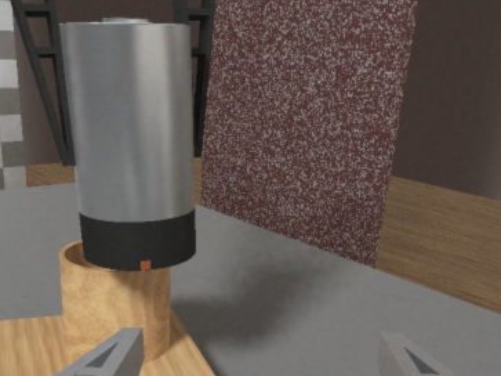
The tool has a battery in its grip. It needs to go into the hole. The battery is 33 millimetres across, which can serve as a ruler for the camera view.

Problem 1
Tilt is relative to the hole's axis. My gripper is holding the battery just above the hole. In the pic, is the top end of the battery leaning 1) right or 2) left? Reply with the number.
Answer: 2

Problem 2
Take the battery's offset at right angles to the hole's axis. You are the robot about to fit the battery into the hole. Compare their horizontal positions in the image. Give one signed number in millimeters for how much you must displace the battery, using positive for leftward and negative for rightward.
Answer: +7.7 mm

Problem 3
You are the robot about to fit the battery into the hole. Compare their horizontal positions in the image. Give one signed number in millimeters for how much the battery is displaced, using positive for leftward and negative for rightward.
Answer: -7.7 mm

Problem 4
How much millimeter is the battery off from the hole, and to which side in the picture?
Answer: 7.7 mm to the right

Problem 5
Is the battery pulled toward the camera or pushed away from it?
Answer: pulled

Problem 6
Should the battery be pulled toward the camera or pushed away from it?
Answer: pushed
